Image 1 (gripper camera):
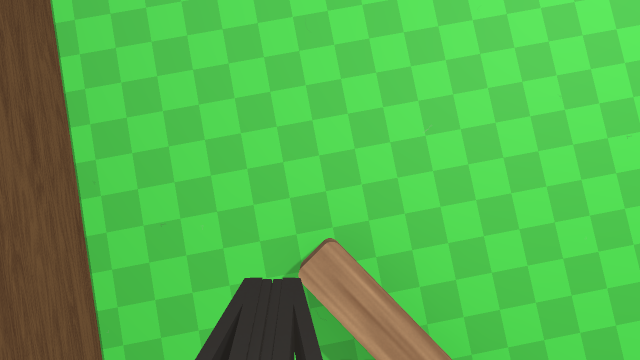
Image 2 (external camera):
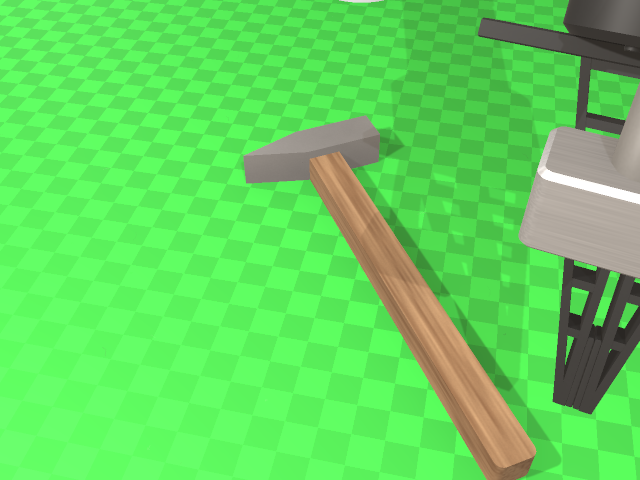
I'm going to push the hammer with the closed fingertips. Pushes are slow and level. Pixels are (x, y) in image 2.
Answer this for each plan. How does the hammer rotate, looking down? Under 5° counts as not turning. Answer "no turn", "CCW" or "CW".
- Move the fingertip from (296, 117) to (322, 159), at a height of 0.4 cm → no turn
